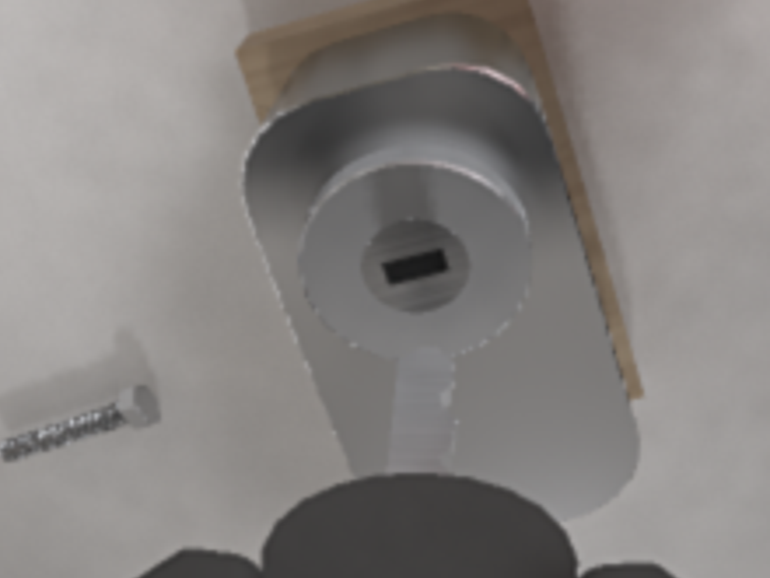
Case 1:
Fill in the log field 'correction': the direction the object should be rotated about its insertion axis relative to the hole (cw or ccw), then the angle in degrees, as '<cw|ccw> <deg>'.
ccw 18
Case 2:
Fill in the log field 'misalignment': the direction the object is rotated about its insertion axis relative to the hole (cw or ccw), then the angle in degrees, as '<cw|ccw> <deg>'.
cw 18
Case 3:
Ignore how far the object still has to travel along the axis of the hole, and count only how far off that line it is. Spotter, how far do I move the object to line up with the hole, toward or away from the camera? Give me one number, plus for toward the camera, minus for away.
+10 mm
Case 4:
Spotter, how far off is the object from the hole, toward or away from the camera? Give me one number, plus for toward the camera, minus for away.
-10 mm
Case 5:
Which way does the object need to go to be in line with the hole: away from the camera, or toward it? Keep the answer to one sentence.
It needs to go toward the camera.
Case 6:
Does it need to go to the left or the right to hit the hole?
left
